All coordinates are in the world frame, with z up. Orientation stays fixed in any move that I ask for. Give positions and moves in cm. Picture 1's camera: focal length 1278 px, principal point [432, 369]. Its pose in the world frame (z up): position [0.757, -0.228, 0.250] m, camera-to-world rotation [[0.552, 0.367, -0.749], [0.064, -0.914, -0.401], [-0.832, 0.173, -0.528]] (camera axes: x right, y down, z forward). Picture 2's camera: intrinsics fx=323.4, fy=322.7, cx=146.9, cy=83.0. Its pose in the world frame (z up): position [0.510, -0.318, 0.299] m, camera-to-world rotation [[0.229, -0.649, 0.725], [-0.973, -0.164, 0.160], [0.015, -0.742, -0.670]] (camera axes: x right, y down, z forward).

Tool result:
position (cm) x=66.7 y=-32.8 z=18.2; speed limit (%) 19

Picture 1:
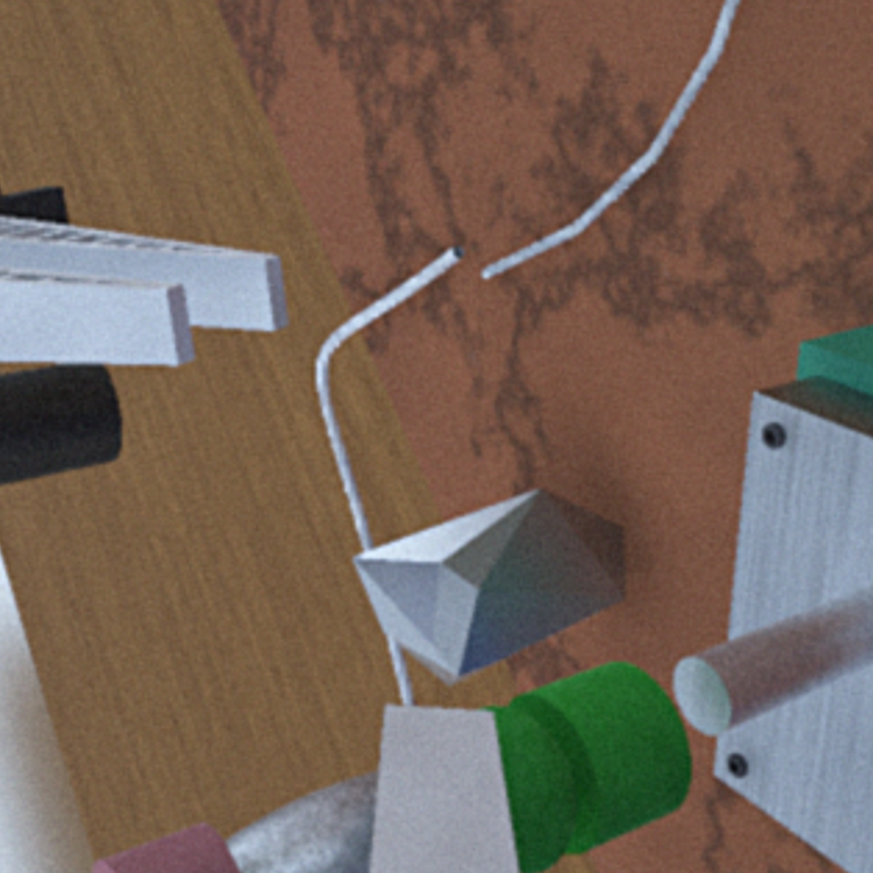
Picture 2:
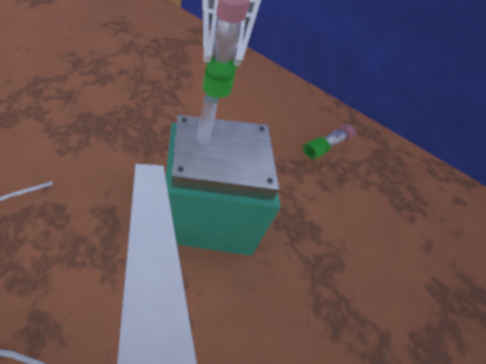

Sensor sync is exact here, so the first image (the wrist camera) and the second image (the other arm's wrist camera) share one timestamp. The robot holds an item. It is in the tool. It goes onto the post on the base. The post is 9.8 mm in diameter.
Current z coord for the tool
18.2

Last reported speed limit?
19%

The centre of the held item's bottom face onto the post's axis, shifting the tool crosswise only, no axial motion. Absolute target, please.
x=66.7 y=-32.6 z=18.2
